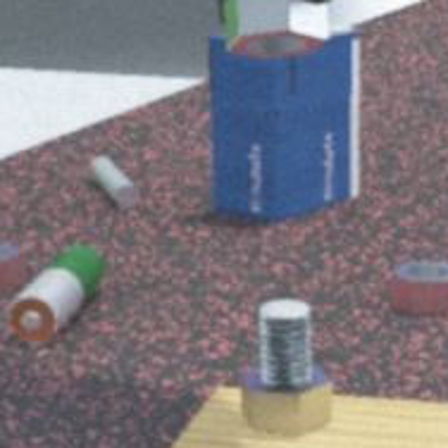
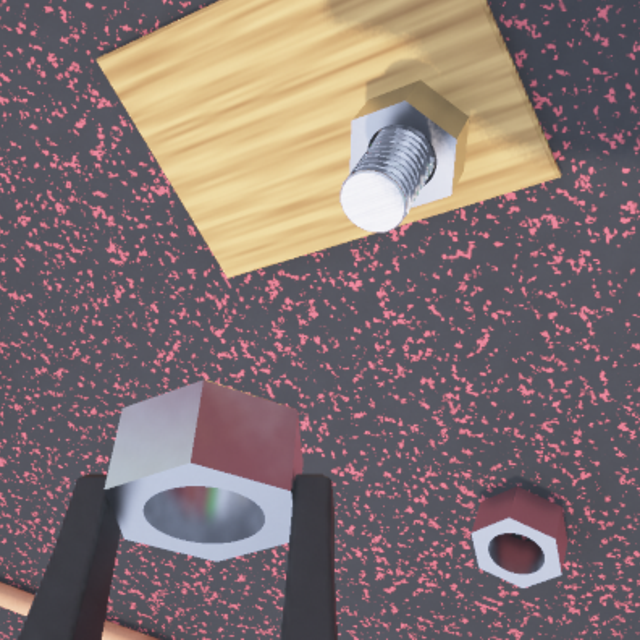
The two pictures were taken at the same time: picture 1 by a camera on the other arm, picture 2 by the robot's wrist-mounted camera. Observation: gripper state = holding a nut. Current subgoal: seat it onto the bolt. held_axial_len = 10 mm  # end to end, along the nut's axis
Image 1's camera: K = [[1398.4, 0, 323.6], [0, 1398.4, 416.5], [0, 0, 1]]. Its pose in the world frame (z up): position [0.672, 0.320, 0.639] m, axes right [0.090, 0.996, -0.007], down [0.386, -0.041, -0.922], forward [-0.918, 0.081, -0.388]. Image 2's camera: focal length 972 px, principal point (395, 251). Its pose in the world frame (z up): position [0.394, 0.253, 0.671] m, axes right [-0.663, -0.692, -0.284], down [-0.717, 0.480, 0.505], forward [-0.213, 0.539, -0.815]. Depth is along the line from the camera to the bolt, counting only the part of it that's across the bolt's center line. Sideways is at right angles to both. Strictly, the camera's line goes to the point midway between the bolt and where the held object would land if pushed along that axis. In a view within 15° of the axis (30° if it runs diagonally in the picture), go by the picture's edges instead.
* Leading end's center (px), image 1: (276, 45)
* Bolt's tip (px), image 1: (284, 308)
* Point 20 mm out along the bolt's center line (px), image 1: (283, 222)
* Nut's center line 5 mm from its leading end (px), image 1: (275, 21)
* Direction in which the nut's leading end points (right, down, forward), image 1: [0.05, 1.00, 0.00]
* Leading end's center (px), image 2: (216, 433)
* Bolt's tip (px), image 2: (372, 203)
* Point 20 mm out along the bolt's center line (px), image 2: (331, 266)
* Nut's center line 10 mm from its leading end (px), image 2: (204, 514)
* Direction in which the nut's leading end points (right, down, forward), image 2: [0.00, -0.74, 0.67]
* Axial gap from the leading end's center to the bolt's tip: 58.6 mm
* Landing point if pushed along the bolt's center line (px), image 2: (372, 197)
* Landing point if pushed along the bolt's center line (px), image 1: (281, 309)

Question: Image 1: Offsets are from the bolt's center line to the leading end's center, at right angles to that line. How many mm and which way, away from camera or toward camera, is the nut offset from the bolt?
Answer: 0.8 mm toward the camera.

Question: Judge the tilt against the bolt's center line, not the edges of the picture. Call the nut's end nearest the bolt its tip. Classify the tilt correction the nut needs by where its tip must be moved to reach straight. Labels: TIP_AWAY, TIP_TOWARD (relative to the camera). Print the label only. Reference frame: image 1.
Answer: TIP_AWAY

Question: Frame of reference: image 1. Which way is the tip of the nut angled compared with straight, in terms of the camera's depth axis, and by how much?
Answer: Toward the camera, 23°
